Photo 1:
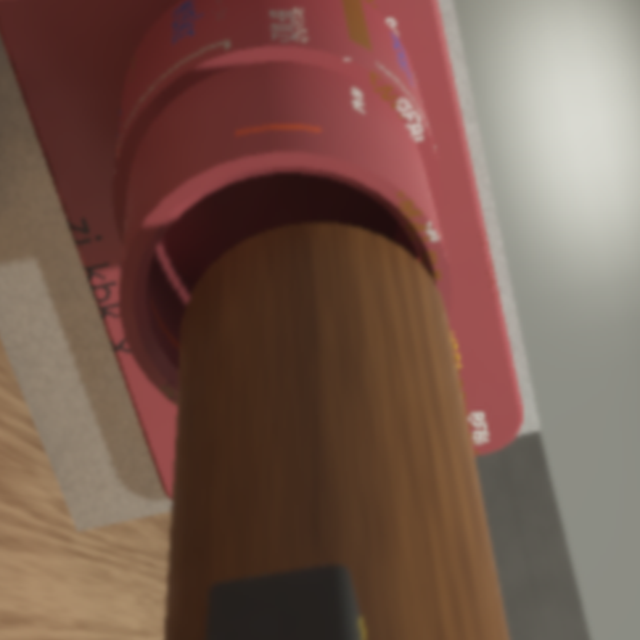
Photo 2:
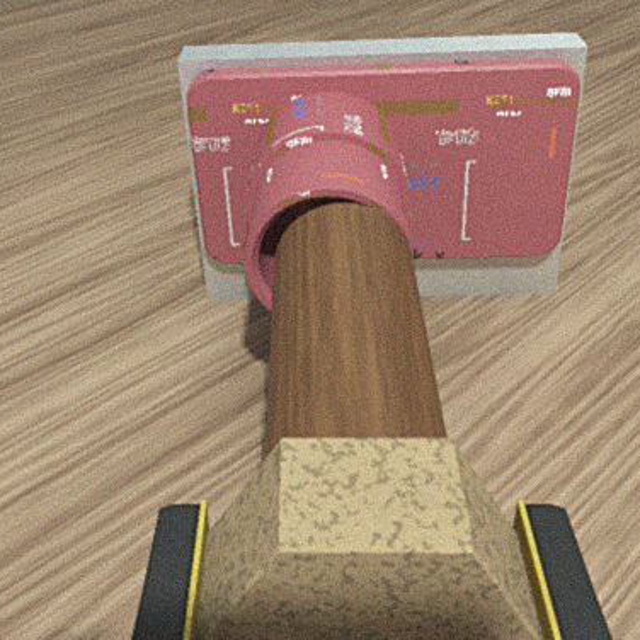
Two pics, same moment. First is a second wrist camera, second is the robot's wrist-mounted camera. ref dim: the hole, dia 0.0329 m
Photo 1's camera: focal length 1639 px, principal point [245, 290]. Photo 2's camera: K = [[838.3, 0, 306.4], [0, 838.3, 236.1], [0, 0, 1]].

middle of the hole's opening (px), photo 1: [285, 302]
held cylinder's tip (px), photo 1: [314, 338]
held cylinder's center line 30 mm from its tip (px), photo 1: [325, 504]
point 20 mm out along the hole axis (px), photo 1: [292, 398]
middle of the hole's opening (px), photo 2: [328, 263]
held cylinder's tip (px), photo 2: [343, 262]
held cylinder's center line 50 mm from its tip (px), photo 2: [354, 419]
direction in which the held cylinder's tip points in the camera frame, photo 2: [0.00, -0.53, 0.85]
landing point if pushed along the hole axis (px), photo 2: [343, 254]
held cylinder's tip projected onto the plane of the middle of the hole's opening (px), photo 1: [312, 323]
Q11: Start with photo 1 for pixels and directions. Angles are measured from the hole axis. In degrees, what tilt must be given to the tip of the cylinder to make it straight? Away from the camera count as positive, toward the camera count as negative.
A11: +2°
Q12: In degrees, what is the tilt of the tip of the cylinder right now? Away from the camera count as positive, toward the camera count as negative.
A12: -2°
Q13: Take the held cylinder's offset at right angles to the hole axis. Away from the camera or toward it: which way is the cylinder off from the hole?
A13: away
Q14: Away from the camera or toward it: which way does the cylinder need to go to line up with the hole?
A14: toward
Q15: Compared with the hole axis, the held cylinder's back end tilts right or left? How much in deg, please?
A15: left, 1°
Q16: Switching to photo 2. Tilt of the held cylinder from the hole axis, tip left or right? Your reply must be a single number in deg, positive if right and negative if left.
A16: -1
